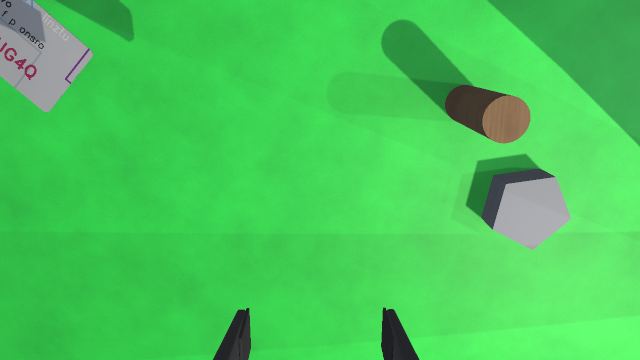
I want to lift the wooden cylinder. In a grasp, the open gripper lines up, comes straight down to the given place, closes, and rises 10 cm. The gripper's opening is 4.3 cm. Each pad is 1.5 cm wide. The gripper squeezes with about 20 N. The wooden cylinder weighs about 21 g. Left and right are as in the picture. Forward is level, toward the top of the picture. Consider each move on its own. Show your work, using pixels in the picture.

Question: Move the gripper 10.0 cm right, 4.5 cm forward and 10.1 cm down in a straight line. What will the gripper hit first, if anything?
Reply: Path of the gripper's tip: (316, 327) to (511, 135)
Height above the table: 18.0 cm to 7.9 cm
Nothing is in the way.
Answer: Nothing

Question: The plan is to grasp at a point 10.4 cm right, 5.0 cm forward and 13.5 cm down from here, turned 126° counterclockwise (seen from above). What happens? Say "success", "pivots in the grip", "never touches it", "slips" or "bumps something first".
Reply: Open fingertips: (475, 85) and (512, 145)
Their height above the table: 4.5 cm
Way in: clear.
The fingers overlap it by 2.8 cm from their tips.
Width at the pads: 2.5 cm
Once gripped, the pads press on it head-on.
Weight: about 21 g
Center of mass: (482, 110), 0.3 cm horizontally from the middle of where it's gripped
The pads can hold that.
Answer: success

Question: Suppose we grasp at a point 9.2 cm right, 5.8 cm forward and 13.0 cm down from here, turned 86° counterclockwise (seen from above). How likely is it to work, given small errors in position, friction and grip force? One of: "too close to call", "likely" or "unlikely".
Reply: Open fingertips: (473, 139) and (485, 63)
Their height above the table: 5.0 cm
Way in: clear.
The fingers overlap it by 2.3 cm from their tips.
Width at the pads: 2.5 cm
Once gripped, the pads press on it head-on.
Weight: about 21 g
Center of mass: (482, 110), 0.7 cm horizontally from the middle of where it's gripped
The pads can hold that.
Answer: likely

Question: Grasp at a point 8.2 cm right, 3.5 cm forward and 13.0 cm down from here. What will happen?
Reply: Open fingertips: (420, 142) and (495, 142)
Their height above the table: 5.0 cm
Way in: a finger hits the wooden cylinder at (513, 137).
Answer: A finger hits the wooden cylinder on the way in.

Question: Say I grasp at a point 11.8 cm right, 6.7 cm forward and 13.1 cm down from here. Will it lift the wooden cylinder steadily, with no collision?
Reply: Open fingertips: (487, 86) and (563, 87)
Their height above the table: 4.9 cm
Way in: a finger hits the wooden cylinder at (500, 96).
Answer: No

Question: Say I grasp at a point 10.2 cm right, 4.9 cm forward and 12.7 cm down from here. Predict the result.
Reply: Open fingertips: (458, 119) and (534, 119)
Their height above the table: 5.3 cm
Way in: clear.
The fingers overlap it by 2.0 cm from their tips.
Width at the pads: 2.5 cm
Once gripped, the pads press on it head-on.
Weight: about 21 g
Center of mass: (482, 110), 0.3 cm horizontally from the middle of where it's gripped
The pads can hold that.
Answer: It's held firmly, and lifts cleanly.
